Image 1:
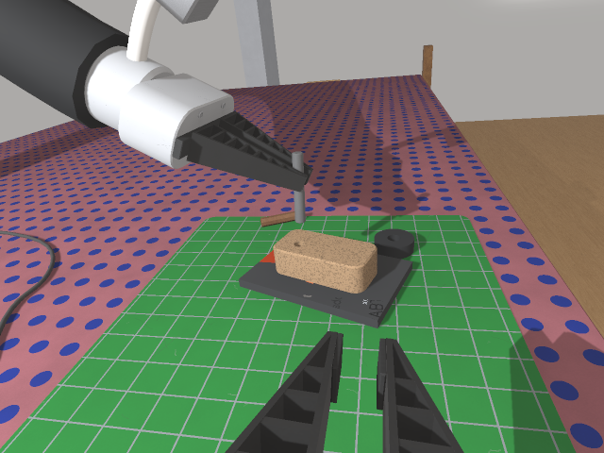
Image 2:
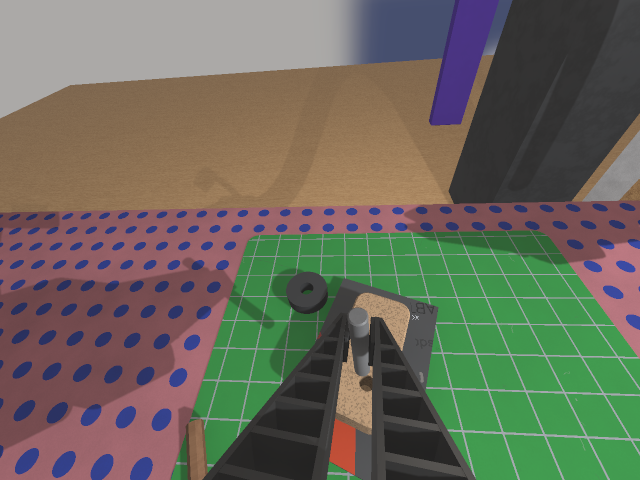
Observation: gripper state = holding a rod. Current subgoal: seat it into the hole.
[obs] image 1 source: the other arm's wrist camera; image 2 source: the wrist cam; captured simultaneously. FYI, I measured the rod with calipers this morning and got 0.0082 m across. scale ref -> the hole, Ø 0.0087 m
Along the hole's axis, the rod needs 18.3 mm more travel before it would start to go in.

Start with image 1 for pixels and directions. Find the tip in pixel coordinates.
[300, 221]

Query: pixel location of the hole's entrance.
[299, 243]

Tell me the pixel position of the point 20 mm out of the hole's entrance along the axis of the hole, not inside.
[296, 221]

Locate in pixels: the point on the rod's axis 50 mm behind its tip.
[297, 158]

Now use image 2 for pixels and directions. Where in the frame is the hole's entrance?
[366, 383]

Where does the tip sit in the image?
[362, 368]

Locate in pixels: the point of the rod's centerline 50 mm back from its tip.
[358, 321]

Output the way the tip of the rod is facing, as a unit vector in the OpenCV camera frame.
[0.14, 0.71, 0.69]

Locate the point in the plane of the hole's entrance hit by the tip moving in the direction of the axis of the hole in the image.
[360, 379]

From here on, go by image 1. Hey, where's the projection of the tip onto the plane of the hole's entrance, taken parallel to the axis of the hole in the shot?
[302, 241]

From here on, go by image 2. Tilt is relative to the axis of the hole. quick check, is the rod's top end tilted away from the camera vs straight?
yes

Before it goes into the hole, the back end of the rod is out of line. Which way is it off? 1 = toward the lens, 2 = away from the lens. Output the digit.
2

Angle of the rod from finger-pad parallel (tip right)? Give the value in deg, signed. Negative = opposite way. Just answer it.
4

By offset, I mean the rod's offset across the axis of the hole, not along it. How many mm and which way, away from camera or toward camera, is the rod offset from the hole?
1.3 mm away from the camera.

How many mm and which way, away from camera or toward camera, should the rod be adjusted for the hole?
1.3 mm toward the camera.

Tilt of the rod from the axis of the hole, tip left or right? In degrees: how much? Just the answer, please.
right, 4 deg

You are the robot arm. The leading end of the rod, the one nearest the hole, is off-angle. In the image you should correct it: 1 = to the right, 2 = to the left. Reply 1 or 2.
2

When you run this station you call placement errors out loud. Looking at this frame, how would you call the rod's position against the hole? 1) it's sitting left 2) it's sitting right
1

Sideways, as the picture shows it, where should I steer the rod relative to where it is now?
Further right

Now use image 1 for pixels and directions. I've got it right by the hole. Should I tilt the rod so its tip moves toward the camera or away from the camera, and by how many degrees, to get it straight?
Tip away from the camera, 3°

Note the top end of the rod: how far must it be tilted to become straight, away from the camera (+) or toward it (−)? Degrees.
-3°

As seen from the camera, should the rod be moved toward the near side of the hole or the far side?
near

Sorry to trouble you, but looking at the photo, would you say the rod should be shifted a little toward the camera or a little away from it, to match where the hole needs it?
toward
